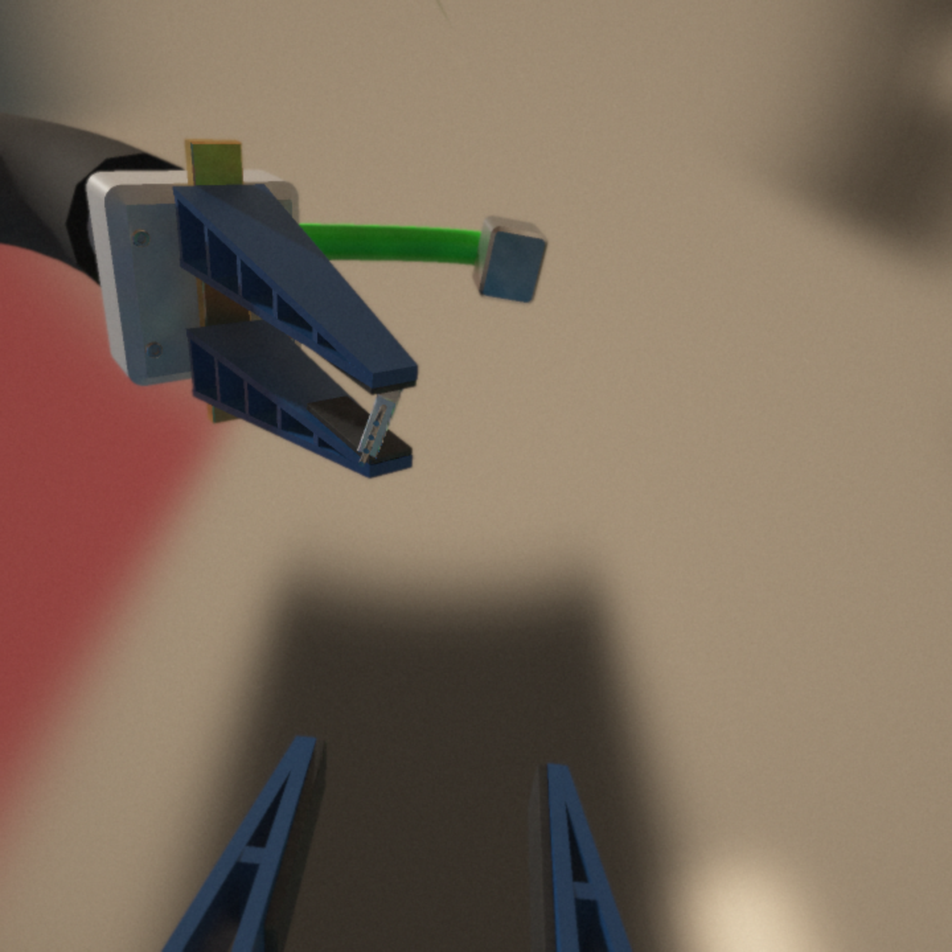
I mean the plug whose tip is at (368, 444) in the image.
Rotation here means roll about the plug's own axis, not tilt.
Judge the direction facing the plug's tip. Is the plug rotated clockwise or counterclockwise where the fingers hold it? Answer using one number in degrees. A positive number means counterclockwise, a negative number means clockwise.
-16
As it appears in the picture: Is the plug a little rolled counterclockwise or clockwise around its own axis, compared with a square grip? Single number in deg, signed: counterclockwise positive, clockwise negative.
-16
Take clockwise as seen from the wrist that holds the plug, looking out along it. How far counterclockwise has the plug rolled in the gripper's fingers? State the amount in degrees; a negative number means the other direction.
16
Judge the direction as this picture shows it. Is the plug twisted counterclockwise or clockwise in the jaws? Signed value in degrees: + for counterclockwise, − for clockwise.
-16
